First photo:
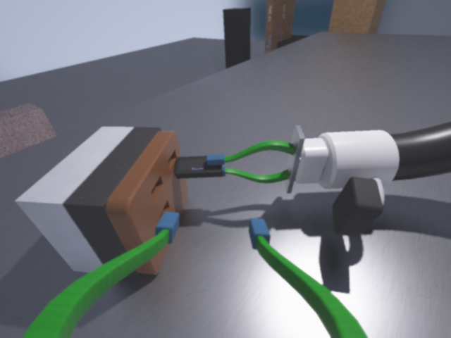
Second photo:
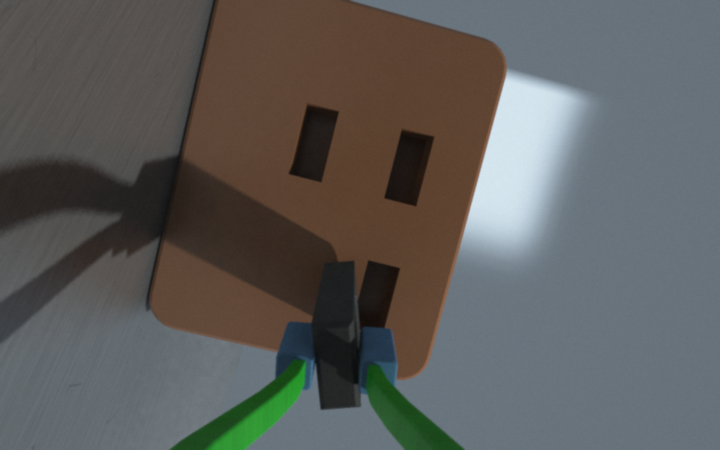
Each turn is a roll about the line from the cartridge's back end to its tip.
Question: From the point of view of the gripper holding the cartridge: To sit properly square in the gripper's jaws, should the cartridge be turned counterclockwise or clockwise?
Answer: clockwise
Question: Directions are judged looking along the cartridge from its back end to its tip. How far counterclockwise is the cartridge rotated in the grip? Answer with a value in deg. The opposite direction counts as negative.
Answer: 9
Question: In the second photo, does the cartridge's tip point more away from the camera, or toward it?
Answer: away
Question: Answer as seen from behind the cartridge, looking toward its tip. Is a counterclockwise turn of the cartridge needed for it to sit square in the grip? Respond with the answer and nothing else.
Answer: no
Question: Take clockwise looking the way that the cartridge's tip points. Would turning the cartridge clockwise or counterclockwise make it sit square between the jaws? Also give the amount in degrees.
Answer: clockwise, 9°
